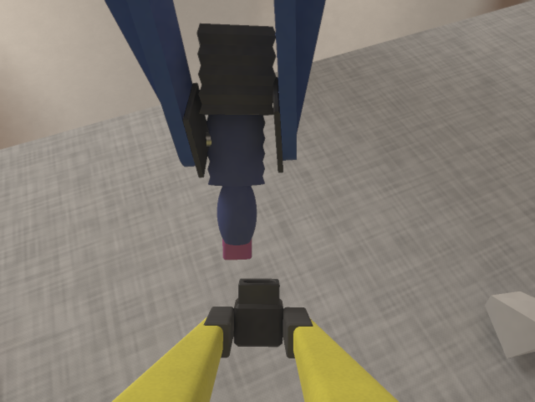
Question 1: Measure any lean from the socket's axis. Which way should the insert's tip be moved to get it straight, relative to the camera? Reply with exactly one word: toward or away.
toward

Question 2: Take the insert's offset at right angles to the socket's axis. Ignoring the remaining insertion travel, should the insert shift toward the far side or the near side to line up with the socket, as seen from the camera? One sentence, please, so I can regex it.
It should shift toward the far side.

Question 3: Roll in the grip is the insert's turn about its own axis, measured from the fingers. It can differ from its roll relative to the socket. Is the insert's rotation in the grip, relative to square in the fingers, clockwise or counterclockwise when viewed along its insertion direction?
Counterclockwise

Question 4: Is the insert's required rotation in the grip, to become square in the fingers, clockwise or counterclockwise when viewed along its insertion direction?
Clockwise

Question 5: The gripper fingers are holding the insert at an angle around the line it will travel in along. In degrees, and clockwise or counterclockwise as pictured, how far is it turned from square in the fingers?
10 degrees, counterclockwise

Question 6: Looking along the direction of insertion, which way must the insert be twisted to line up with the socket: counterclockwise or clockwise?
clockwise

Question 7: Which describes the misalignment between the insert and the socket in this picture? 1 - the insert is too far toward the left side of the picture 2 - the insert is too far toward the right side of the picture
1

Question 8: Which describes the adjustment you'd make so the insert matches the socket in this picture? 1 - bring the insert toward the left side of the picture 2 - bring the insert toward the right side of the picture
2
